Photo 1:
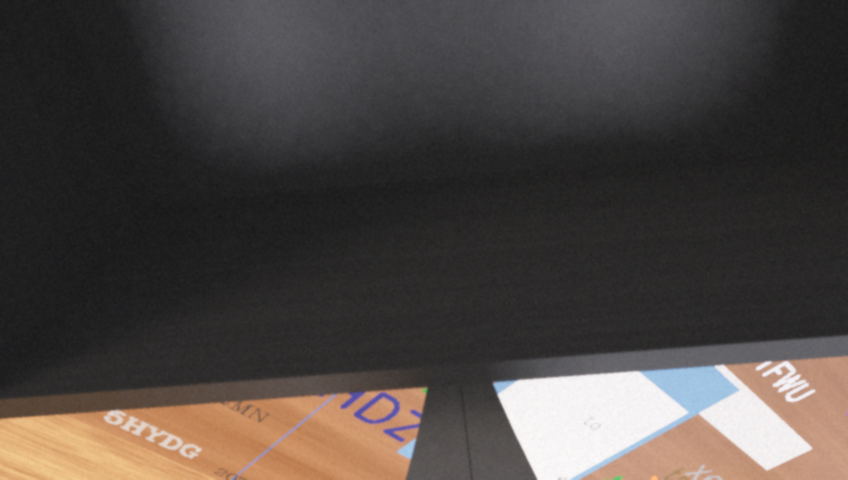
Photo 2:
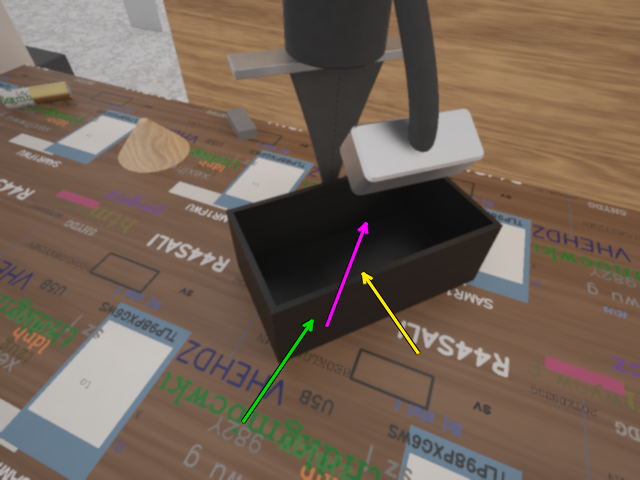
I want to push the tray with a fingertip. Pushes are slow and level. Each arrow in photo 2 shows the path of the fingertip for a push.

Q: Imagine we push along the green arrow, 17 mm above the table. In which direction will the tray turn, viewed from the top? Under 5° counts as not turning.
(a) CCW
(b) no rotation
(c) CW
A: c
